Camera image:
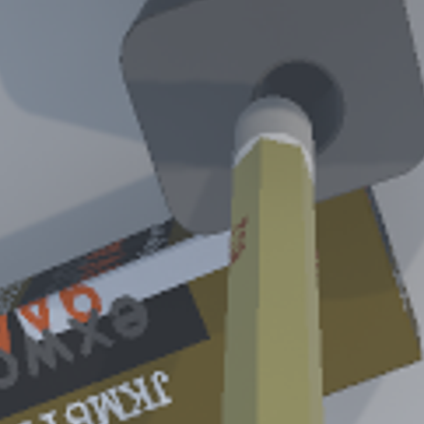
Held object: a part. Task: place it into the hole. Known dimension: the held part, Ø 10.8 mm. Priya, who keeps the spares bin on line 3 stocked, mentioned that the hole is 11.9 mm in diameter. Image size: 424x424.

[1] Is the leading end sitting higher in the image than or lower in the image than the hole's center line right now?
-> lower
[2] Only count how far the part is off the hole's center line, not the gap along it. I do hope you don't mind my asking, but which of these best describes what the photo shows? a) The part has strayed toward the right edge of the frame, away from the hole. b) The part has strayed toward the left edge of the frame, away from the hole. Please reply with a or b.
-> b
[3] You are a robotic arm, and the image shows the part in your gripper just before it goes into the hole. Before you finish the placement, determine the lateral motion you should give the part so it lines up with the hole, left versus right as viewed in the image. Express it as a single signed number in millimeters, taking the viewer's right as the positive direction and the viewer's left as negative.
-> +3.2 mm
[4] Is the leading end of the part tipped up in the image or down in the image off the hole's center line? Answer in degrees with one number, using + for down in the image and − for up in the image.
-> -9
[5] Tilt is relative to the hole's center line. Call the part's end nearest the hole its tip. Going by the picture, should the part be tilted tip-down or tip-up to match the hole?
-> tip-down
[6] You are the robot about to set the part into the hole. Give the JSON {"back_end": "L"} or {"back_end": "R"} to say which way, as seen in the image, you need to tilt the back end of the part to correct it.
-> {"back_end": "L"}
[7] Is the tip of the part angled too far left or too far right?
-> Too far left
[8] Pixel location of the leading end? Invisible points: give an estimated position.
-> (273, 134)
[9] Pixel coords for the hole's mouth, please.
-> (297, 109)
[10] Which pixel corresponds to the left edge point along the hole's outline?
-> (254, 109)
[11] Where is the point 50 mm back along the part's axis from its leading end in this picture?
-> (273, 306)
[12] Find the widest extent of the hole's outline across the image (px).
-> 93 px
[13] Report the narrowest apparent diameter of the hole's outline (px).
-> 85 px
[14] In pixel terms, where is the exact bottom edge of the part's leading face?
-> (273, 166)
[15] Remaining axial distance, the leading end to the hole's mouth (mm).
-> Unclear when looking along the axis: probably 0 to 18 mm. A side view would help.
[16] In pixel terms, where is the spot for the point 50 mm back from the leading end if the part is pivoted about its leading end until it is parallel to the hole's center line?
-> (259, 238)
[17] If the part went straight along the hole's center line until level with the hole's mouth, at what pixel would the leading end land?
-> (274, 130)
